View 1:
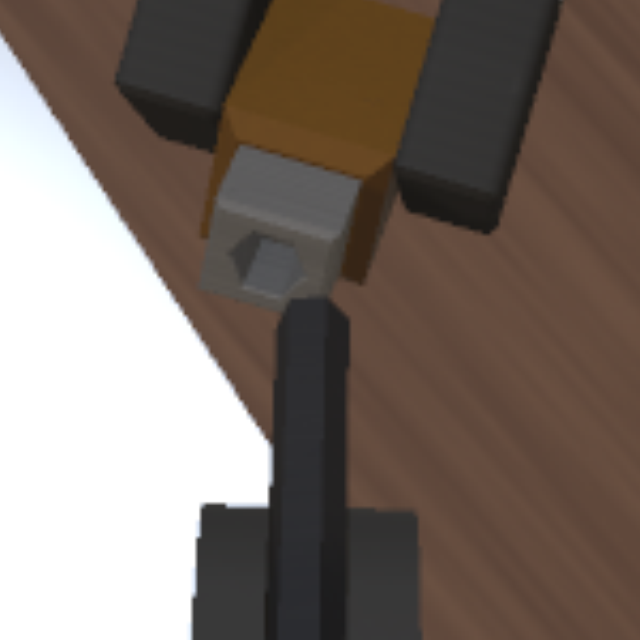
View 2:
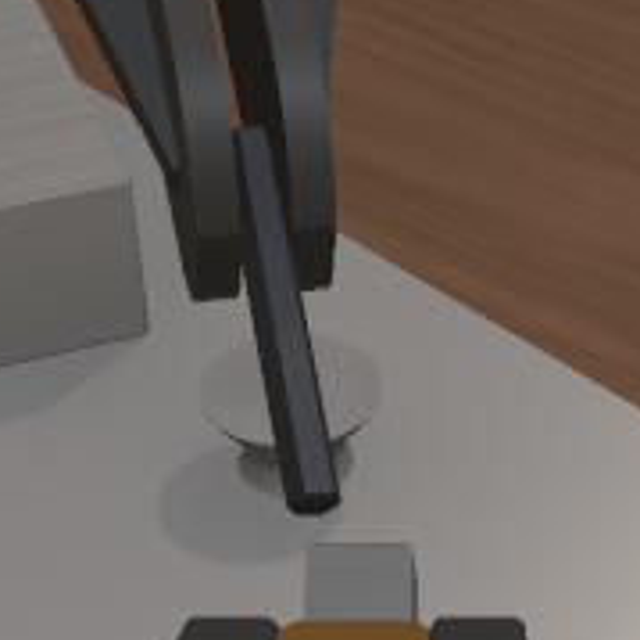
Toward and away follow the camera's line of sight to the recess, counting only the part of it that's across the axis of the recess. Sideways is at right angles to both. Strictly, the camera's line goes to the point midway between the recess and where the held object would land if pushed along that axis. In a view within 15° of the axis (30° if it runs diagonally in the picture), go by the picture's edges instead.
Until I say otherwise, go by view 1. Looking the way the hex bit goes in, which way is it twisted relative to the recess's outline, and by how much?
Counterclockwise, 19.4°

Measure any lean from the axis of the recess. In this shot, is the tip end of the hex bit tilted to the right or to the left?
It's tilted to the left.

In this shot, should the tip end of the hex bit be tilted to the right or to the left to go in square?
It should be tilted to the right.

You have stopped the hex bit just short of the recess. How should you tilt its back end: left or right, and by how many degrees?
Left, 11.6°

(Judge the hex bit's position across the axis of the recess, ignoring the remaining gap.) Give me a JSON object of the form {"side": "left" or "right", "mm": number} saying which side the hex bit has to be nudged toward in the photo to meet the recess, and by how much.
{"side": "left", "mm": 3.6}
